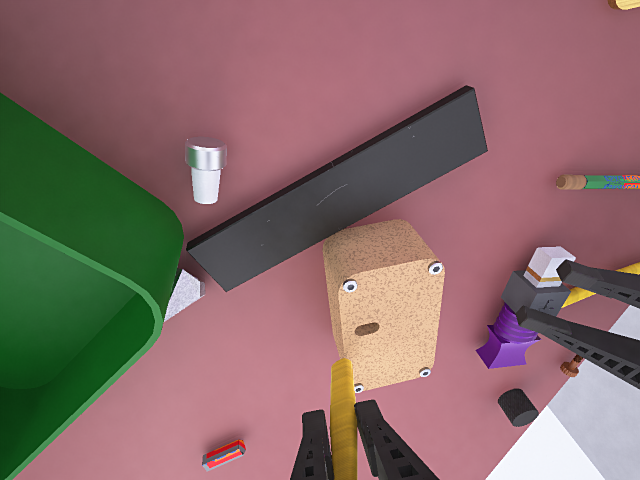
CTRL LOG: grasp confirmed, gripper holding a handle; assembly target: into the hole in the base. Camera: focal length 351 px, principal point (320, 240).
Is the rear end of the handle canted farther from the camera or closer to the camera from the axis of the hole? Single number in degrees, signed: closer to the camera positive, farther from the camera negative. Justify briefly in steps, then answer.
If it were straight, the handle would be seen about 54° from end-on
It's seen about 29° from end-on
Its rear end leans 54 - 29 = 25° closer to the camera, so its leading end points farther from the camera
Answer: 25
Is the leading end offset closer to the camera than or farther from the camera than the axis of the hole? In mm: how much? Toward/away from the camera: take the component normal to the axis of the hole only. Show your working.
Leading end at (341, 362), hole at (367, 329)
Gap along the axis ≈ 1.0 mm
Pushed straight in, it lands at (341, 361)
Its miss has a component of 21.5 px farther from the camera
Scale that way ≈ 1.29 px/mm
Offset = 21.5 / 1.29 = 16.7 mm
Answer: 16.7 mm farther
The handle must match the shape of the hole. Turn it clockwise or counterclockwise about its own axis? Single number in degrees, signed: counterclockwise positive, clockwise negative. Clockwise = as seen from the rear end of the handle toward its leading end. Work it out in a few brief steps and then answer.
Across its leading end, its midline runs from (335, 365) to (347, 359)
Matched to the hole, that would run from (335, 363) to (347, 361)
So it's rolled about 19° counterclockwise
Answer: -19
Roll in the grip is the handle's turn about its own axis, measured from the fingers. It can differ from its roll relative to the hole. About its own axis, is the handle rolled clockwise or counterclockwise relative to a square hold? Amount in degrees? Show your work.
Across its leading end, its midline runs from (335, 365) to (347, 359)
Square in the fingers, that would run from (335, 363) to (347, 361)
So it's rolled about 19° counterclockwise
Answer: 19° counterclockwise
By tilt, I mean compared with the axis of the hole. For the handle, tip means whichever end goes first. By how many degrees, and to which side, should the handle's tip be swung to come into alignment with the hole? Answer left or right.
6 degrees, left
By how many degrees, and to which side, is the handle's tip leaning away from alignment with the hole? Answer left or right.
6 degrees, right
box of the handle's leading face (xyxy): [335, 358, 347, 367]
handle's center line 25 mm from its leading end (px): (342, 391)
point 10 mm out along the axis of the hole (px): (373, 345)
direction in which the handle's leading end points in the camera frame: [0.04, -0.18, 0.98]
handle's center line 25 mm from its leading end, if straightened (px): (354, 407)
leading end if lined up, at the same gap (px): (367, 330)
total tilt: 26°
